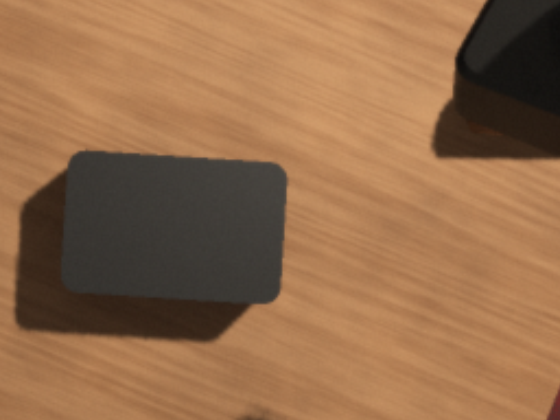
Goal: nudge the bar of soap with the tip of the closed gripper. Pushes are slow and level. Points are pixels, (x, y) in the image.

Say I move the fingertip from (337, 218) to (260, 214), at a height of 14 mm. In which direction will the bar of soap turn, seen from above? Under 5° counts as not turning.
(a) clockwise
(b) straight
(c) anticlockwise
b
